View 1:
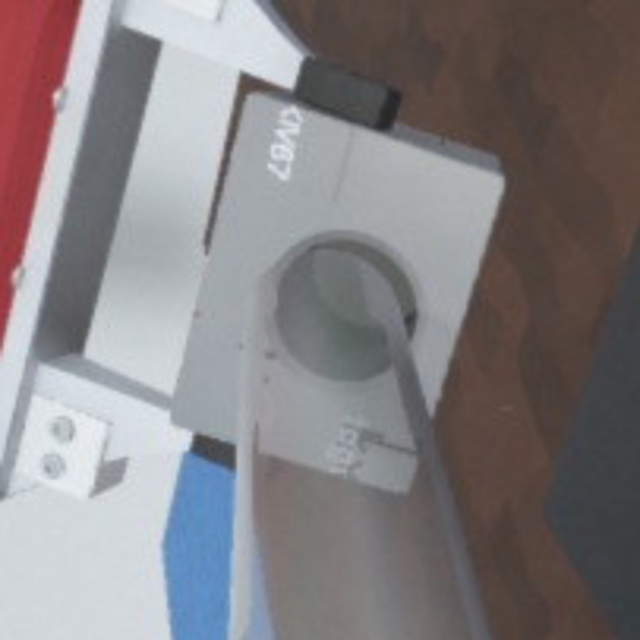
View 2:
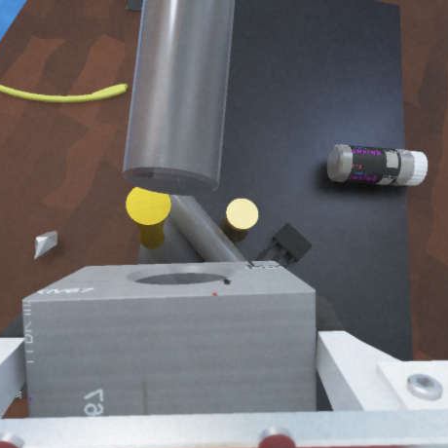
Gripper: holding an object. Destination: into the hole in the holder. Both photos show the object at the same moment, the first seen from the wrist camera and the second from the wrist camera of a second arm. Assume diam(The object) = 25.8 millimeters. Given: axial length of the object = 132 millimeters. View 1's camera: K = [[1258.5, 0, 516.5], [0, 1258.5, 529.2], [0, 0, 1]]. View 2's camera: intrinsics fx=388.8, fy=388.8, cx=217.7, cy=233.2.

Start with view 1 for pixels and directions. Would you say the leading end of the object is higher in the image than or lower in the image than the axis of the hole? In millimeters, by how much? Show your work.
Leading end at x=322, y=324, hole at x=344, y=314
Gap along the axis ≈ 24.4 mm
Pushed straight in, it lands at x=338, y=300
Its miss has a component of 13.8 px toward the top of the picture
Scale that way ≈ 5.47 px/mm
Offset = 13.8 / 5.47 = 2.5 mm
Answer: 2.5 mm higher
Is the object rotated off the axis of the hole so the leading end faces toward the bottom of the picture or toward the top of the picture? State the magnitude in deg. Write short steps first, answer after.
Leading end at x=322, y=324
50 mm back along its center line: x=338, y=454
If it were straight, that would be at x=276, y=393
The difference has a component of 64.3 px toward the bottom of the picture
At about 7.54 px/mm, that's 64.3 / 7.54 = 8.5 mm
Its tail end leans asin(8.5 / 50) = 10° that way, so its leading end points toward the top of the picture
Answer: 10° up
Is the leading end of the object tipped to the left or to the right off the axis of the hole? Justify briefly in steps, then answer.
Leading end at x=322, y=324
50 mm back along its center line: x=338, y=454
If it were straight, that would be at x=276, y=393
The difference has a component of 56.4 px to the right
At about 7.79 px/mm, that's 56.4 / 7.79 = 7.2 mm
Its tail end leans asin(7.2 / 50) = 8° that way, so its leading end points to the left
Answer: left
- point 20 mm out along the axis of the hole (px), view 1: x=333, y=334
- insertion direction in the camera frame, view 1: [-0.03, -0.33, 0.94]
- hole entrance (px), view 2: x=181, y=273
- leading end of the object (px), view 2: x=170, y=185
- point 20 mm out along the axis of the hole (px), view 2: x=179, y=201
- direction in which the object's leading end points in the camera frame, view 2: [-0.08, 0.99, -0.13]
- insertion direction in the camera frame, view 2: [0.02, 1.00, 0.07]
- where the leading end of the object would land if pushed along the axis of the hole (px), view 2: x=173, y=275
